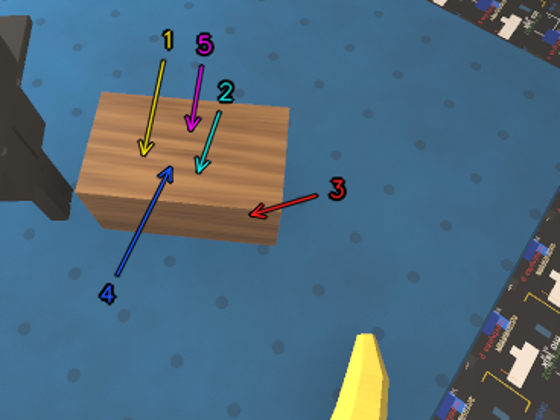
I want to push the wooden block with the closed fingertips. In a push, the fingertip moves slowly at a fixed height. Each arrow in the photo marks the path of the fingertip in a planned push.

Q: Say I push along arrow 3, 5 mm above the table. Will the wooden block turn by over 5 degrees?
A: Yes
